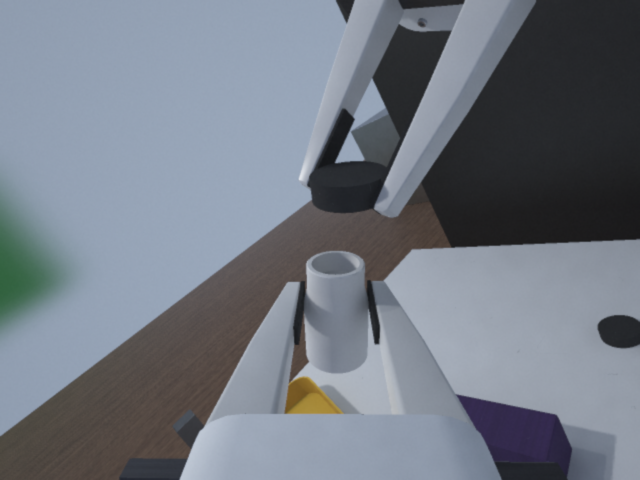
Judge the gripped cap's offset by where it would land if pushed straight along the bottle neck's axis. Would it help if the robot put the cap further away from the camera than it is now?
No
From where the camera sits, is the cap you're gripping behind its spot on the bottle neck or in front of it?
Behind
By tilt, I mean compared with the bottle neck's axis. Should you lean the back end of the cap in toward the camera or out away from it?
away
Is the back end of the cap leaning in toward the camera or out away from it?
toward
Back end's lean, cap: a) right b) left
b
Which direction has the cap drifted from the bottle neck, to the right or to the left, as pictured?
It has drifted to the right.
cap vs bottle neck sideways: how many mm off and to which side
7 mm, right
